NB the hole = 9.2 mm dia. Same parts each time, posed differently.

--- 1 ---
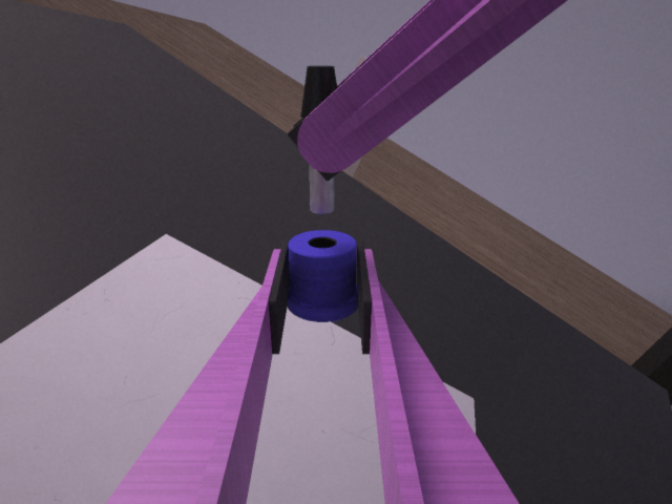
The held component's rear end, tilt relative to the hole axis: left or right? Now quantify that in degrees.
0°
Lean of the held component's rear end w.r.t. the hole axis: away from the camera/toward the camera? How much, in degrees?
0°
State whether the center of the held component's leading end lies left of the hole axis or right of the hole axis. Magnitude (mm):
0 mm

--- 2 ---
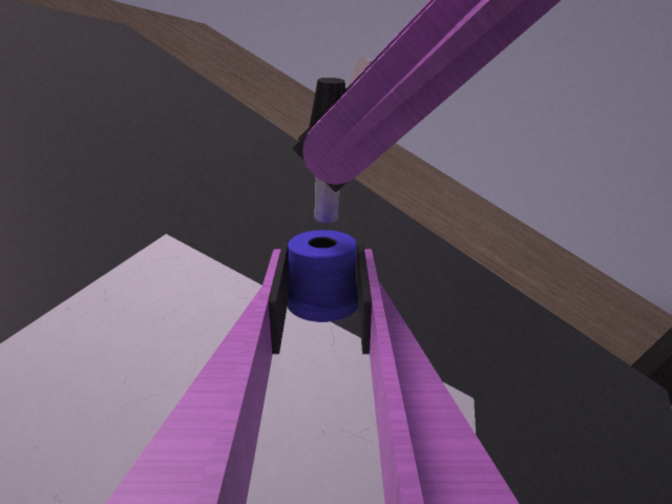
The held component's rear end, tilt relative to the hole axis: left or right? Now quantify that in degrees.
2° right
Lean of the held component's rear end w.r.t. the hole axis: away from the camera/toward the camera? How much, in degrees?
7° toward
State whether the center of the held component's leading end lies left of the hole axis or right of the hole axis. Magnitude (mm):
1 mm right

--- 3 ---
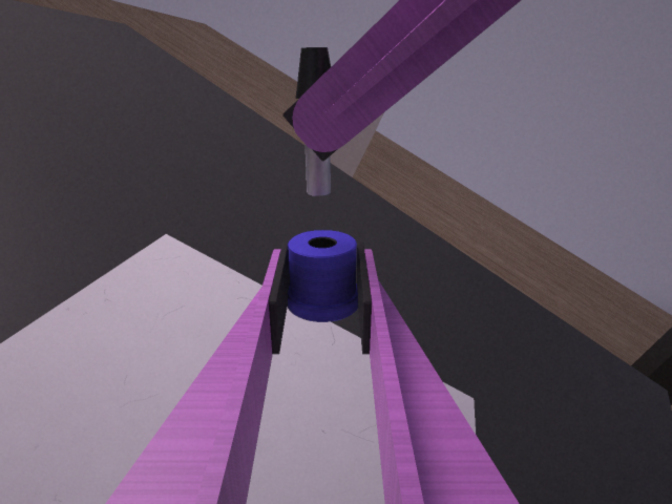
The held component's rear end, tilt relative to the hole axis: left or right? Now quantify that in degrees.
1° left
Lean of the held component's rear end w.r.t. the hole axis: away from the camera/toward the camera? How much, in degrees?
2° away
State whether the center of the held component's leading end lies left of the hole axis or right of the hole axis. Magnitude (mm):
1 mm left
